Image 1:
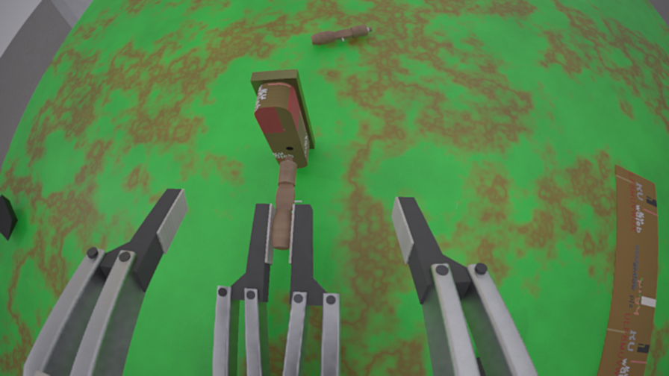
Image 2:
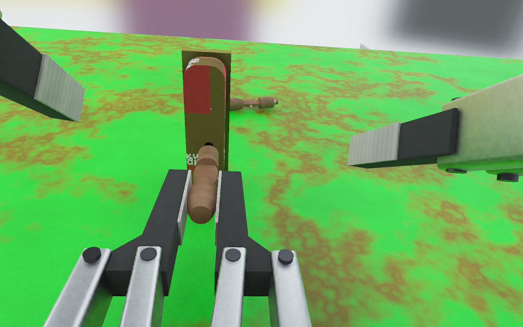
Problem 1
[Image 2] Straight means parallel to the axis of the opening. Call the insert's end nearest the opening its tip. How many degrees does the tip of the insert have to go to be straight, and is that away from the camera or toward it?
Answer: 3°, toward the camera
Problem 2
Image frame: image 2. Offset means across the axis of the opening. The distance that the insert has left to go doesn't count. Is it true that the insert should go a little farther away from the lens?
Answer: Yes
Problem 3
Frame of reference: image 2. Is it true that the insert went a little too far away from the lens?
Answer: No
